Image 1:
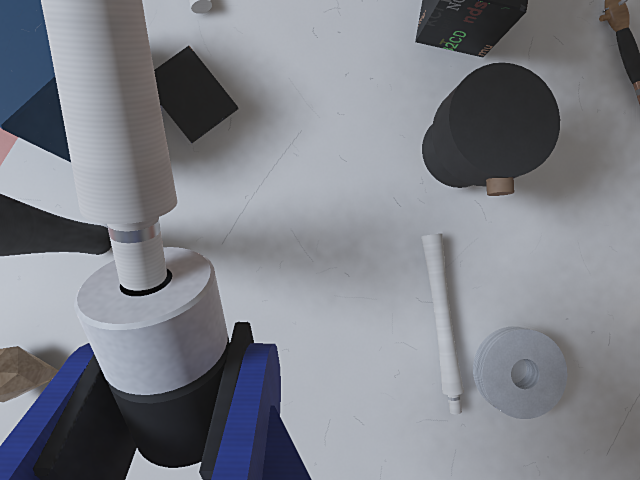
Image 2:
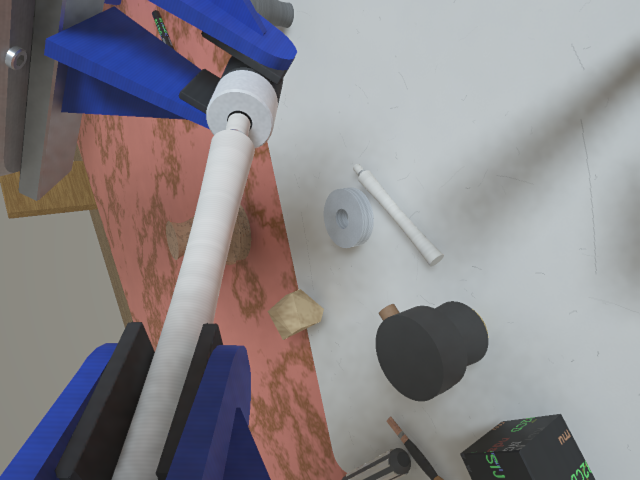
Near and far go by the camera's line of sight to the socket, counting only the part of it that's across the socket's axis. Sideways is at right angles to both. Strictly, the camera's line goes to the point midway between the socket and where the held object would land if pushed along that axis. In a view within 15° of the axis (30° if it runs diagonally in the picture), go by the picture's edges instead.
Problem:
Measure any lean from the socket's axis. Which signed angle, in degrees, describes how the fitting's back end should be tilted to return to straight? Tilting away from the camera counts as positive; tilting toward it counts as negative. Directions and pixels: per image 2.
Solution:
-5°
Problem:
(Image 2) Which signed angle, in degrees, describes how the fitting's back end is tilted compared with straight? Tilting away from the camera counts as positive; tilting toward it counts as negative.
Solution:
+5°
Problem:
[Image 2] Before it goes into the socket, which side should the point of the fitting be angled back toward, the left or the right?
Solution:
It should be angled back toward the right.
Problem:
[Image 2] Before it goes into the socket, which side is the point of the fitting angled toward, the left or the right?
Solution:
It's angled toward the left.
